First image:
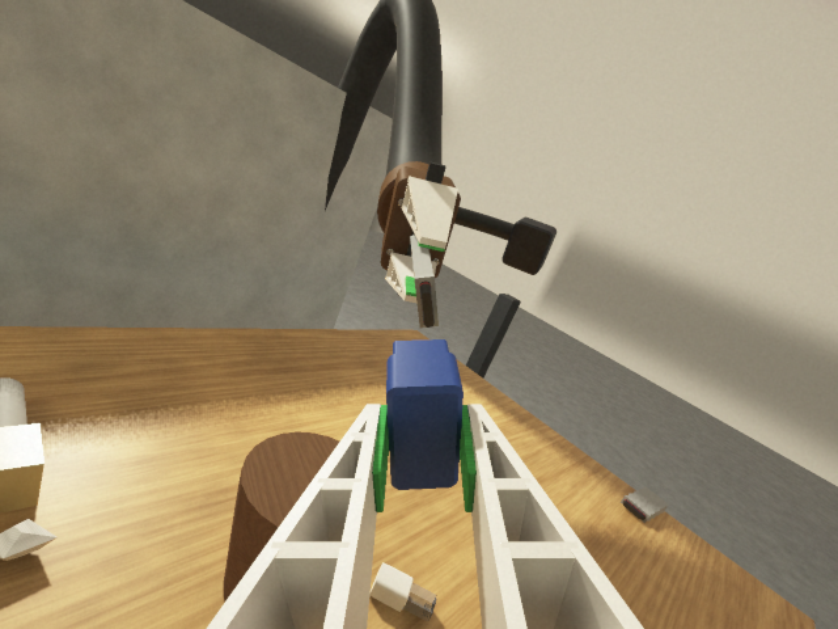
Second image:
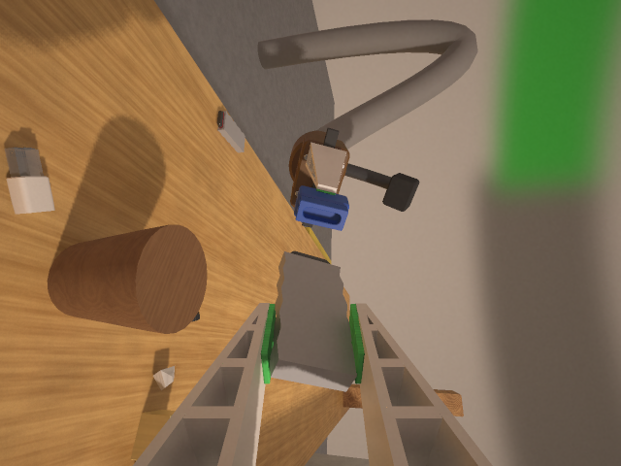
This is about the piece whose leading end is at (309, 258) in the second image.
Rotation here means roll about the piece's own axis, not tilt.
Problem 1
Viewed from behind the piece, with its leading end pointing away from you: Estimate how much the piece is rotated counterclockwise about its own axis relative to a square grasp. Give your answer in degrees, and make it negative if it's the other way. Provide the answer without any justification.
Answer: -19.8
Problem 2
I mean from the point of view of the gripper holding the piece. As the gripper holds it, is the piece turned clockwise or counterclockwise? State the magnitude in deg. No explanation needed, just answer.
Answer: 19.8° clockwise
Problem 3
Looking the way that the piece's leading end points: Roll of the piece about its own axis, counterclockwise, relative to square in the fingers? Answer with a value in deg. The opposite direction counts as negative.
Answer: -19.8
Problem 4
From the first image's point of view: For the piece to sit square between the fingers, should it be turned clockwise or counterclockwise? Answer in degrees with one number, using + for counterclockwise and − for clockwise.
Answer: -19.8
